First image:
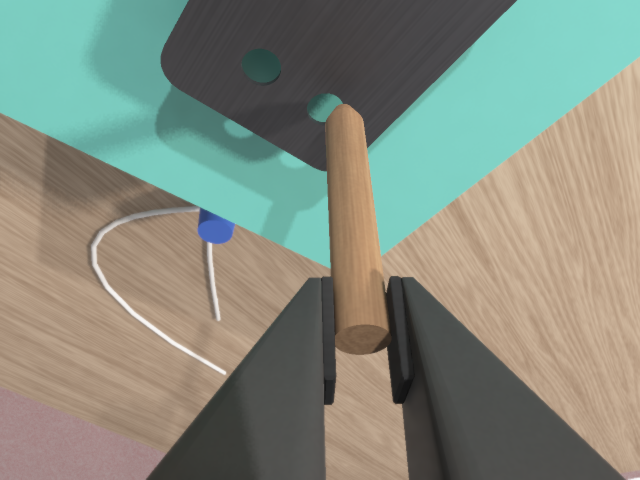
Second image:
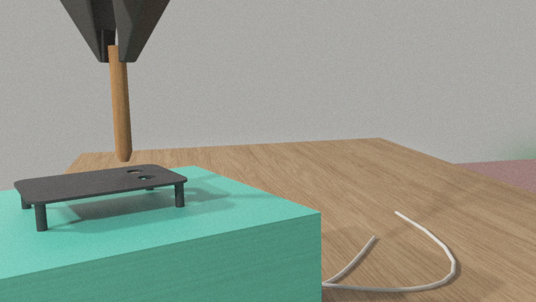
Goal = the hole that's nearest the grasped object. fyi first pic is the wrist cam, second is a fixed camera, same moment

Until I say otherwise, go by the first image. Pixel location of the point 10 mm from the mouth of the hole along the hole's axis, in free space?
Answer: (326, 131)

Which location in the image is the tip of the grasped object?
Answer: (343, 112)

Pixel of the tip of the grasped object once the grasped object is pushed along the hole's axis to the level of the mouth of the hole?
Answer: (342, 99)

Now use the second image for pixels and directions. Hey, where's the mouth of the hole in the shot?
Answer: (135, 171)

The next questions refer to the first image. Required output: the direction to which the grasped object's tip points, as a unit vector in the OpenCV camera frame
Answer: [-0.02, -0.74, 0.67]

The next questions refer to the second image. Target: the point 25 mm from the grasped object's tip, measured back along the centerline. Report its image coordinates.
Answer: (121, 118)

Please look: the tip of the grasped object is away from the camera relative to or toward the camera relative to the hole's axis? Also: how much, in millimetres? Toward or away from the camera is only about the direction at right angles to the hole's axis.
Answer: 0.1 mm toward

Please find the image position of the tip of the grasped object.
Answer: (124, 161)

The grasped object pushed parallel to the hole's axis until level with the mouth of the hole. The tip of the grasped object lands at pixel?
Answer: (125, 171)

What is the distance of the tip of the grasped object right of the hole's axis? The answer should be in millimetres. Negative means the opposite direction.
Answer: -5.4

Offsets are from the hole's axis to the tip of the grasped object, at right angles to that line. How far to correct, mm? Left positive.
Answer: -5.4 mm

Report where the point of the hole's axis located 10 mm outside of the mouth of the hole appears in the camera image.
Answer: (133, 154)

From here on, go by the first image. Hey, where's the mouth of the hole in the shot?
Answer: (325, 109)

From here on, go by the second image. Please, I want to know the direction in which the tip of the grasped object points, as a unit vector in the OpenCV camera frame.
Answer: [0.02, 0.99, 0.17]

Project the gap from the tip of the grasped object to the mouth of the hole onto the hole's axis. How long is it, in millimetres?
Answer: 6.2 mm

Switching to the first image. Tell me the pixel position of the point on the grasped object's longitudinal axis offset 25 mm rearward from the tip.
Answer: (348, 176)
